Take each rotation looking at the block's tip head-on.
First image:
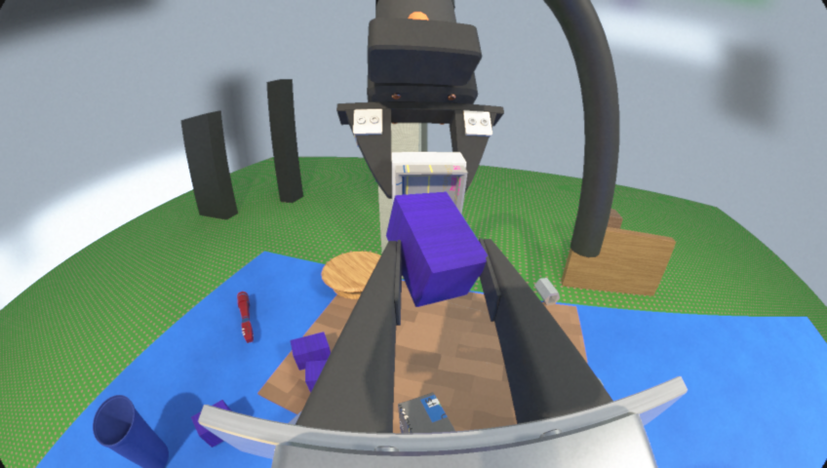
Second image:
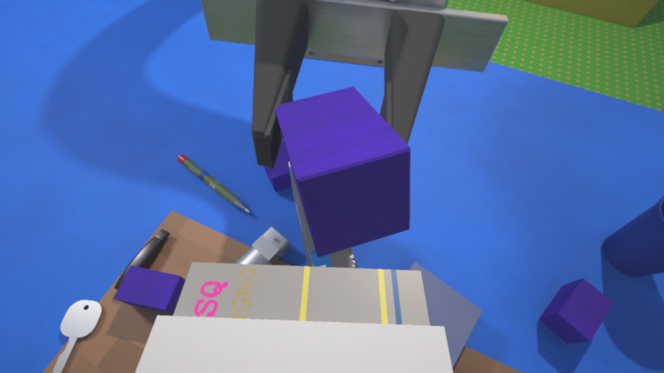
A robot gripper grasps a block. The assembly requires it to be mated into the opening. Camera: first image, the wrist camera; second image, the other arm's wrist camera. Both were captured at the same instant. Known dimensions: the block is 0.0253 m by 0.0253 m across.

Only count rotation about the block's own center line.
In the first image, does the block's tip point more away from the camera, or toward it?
away
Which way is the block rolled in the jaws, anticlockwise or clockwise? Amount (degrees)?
anticlockwise, 14°
